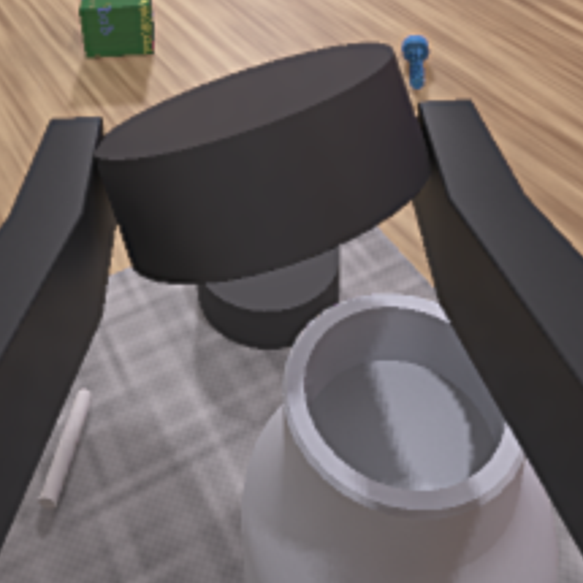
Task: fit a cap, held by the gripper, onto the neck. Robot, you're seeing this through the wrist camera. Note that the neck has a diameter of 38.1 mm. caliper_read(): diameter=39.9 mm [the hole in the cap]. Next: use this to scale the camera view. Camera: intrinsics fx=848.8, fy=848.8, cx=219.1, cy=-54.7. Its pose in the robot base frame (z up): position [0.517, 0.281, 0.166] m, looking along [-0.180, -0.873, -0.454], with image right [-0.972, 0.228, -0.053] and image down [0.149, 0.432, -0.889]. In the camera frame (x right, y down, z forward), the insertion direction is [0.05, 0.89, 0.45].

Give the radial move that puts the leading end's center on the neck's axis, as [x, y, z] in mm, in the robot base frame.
[-17.6, 6.4, 0.0]
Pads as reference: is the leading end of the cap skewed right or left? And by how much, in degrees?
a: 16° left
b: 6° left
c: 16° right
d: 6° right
c
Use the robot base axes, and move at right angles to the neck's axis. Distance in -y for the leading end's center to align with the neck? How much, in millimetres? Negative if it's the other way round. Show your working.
Move right ≈ 18.7 mm, along [-0.93, 0.37, 0.00]
Move away from the camera ≈ 0.5 mm, along [-0.37, -0.93, 0.00]
y: 18.7 × 0.37 + 0.5 × -0.93 = 6.5 mm
So: -6.5
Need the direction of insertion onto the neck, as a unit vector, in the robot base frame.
[0.00, 0.00, -1.00]
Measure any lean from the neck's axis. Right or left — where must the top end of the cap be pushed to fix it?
It must be pushed to the right.
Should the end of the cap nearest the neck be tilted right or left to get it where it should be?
left
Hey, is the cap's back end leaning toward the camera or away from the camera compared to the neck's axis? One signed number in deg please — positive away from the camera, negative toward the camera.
24
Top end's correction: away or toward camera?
toward
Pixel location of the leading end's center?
(279, 205)
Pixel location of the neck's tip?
(403, 389)
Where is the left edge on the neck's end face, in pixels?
(287, 377)
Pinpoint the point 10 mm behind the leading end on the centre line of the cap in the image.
(256, 138)
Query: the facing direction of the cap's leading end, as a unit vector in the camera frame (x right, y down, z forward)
[0.32, 0.95, 0.01]
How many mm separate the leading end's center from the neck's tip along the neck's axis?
37.5 mm
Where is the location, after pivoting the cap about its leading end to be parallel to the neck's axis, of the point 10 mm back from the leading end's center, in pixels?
(277, 150)
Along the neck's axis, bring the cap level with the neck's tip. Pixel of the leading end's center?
(284, 380)
